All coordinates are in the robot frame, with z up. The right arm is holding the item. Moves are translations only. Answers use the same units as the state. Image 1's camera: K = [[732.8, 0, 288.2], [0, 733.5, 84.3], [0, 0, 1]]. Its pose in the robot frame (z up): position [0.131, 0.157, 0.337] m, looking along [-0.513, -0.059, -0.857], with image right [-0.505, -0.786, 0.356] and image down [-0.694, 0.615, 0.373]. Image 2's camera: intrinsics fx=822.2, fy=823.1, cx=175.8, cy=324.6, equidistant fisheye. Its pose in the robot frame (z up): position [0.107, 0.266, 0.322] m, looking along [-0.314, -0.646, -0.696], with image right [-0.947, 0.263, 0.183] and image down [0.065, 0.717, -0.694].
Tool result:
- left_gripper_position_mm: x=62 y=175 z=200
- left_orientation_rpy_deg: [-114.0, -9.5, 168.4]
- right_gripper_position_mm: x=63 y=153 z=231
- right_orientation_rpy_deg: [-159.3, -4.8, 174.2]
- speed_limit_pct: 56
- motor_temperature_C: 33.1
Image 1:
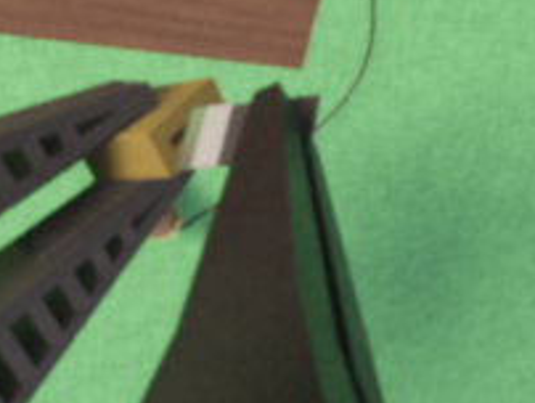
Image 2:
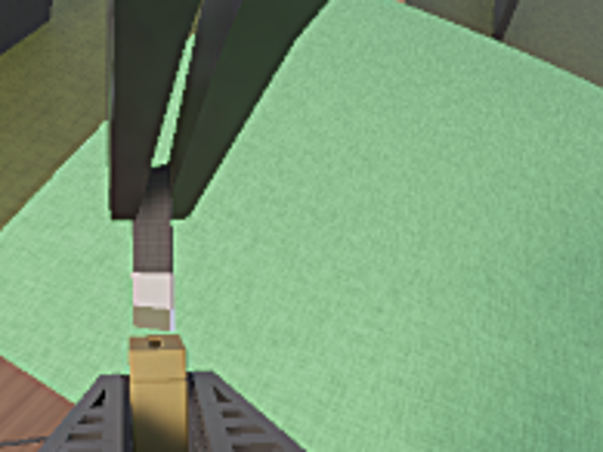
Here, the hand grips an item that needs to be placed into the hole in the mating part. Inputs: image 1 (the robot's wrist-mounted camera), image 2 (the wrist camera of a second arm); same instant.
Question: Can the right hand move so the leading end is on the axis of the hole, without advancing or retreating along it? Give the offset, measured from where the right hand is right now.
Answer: x=-2 y=-4 z=-3

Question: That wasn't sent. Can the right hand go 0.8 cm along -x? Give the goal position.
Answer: x=55 y=153 z=231
